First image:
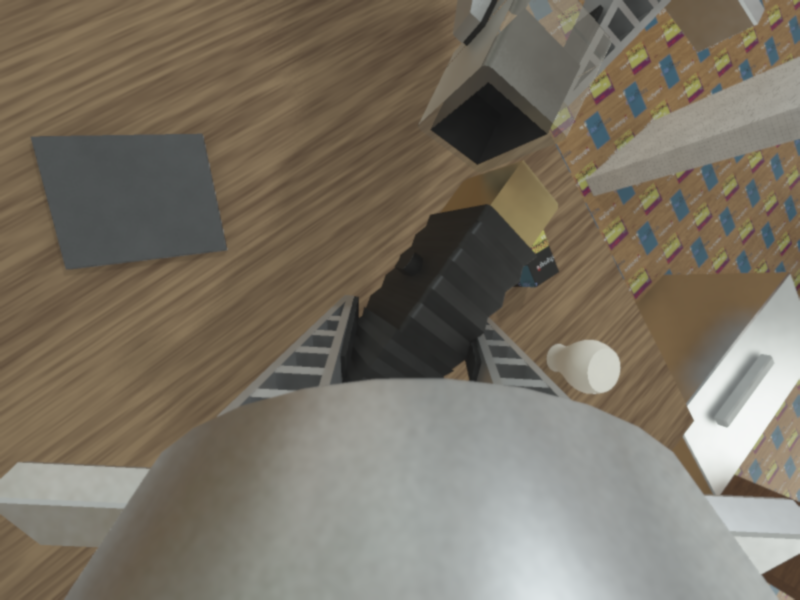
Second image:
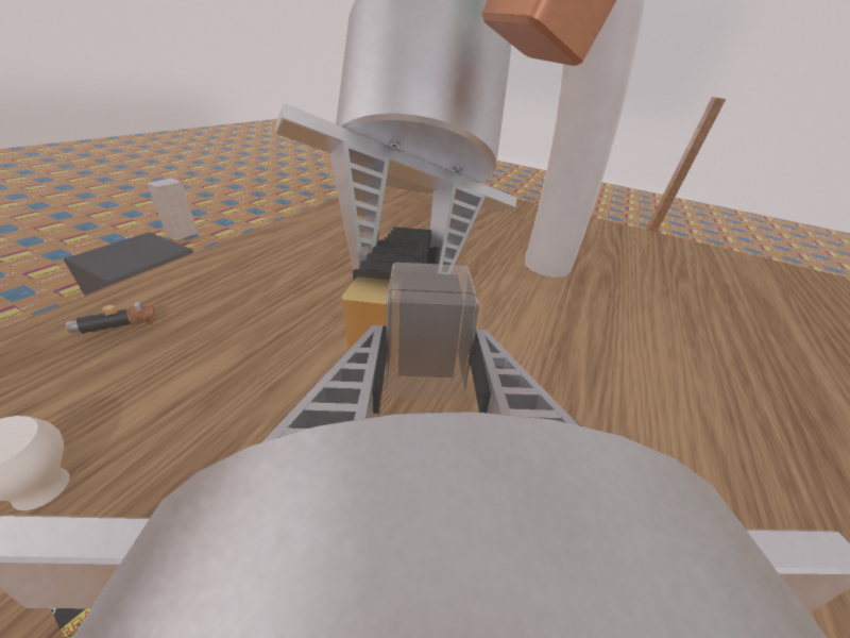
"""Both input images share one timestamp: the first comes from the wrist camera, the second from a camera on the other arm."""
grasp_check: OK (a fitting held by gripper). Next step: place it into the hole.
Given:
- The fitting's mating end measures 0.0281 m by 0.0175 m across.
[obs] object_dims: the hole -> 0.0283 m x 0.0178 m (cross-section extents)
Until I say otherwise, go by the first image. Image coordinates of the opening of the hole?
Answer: [481, 131]
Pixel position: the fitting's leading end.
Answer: [508, 190]
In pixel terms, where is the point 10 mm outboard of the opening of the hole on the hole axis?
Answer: [464, 167]
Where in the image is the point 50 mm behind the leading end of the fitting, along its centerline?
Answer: [414, 322]
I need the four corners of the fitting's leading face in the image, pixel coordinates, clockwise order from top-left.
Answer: [467, 178], [523, 160], [557, 203], [497, 212]
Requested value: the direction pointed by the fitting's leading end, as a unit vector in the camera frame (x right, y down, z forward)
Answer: [0.58, -0.81, 0.09]
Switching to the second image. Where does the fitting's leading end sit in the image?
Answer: [367, 334]
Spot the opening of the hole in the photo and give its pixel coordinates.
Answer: [427, 311]
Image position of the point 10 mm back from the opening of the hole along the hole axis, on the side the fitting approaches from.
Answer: [427, 297]
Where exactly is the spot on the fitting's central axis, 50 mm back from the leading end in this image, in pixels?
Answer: [400, 276]
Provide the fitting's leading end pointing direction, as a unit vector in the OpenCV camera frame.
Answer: [-0.18, 0.52, -0.84]
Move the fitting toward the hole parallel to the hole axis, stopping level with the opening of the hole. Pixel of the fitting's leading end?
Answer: [367, 337]
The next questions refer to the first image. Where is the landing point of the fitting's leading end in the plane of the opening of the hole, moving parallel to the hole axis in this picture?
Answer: [511, 184]
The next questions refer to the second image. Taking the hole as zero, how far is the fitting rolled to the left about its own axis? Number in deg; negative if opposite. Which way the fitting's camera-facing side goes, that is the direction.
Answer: +2
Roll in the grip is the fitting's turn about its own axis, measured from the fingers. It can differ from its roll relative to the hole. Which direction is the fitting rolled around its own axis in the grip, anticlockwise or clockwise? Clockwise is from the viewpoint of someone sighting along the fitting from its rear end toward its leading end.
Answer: Clockwise
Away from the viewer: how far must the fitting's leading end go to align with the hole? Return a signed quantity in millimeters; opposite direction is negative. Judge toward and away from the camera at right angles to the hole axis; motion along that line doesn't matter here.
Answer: -13
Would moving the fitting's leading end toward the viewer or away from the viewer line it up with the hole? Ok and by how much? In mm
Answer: Toward, 13 mm
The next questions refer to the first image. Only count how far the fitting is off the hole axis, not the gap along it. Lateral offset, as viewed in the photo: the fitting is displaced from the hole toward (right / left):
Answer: Right
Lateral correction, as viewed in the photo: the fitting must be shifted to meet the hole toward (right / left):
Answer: Left
